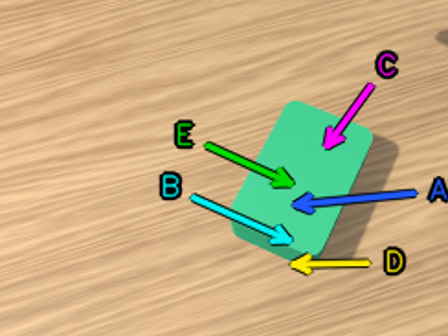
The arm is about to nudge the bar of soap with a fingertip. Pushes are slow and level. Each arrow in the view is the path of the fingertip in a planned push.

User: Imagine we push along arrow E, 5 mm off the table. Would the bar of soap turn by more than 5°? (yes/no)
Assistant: no

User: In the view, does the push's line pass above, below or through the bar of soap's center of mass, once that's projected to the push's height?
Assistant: Through it

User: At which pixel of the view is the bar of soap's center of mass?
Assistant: (301, 182)

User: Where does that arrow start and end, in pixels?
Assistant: From (207, 145) to (290, 183)
